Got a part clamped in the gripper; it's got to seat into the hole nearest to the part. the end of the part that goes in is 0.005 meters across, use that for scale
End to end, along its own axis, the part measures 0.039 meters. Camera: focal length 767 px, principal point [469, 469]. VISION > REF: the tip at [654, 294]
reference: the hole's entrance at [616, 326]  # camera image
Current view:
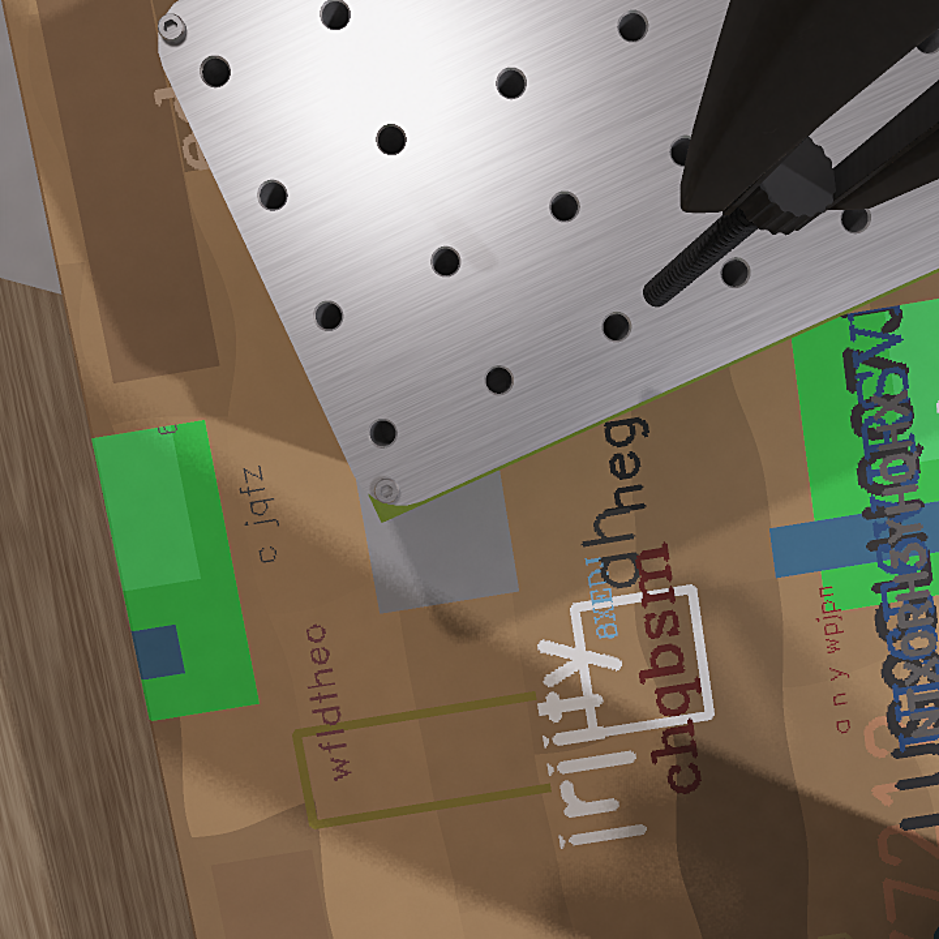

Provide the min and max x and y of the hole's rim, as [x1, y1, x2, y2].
[603, 313, 629, 340]

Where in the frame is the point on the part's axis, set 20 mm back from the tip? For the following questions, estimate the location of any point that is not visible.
[715, 242]

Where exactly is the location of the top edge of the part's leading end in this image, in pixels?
[653, 281]

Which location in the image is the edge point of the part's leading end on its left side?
[642, 293]

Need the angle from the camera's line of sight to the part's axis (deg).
35

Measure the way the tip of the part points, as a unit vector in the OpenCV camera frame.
[-0.23, 0.18, 0.96]

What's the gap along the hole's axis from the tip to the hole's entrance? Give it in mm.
Unclear when looking along the axis: probably 31 to 50 mm. A look from the side would help.

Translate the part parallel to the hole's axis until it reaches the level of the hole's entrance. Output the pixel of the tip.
[616, 317]

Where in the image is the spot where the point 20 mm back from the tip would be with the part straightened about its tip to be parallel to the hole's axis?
[687, 275]

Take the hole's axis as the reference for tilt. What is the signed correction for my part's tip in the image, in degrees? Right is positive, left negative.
13°

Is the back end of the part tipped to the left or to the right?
right

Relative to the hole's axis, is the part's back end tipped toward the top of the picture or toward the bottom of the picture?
up

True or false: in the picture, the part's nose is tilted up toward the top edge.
False

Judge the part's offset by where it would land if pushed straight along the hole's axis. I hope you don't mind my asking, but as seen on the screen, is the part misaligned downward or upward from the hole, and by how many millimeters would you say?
Upward, 2.1 mm

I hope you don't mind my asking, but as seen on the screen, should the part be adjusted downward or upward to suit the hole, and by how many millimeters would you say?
Downward, 2.1 mm

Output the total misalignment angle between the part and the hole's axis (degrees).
20

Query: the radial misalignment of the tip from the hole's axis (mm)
2.1
